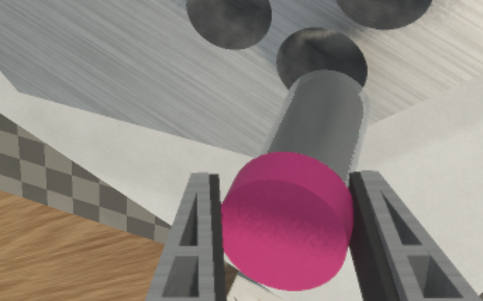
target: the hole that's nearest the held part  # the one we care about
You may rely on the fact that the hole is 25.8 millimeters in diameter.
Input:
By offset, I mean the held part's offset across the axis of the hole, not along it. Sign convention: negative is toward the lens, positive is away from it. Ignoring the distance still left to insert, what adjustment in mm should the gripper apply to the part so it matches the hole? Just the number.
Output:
-3.0

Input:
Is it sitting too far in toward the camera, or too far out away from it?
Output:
Too far out away from it

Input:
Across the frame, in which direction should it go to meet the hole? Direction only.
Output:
left

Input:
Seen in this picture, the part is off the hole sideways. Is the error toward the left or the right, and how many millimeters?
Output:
Toward the right, 5.9 mm

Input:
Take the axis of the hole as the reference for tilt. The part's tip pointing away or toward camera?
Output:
away
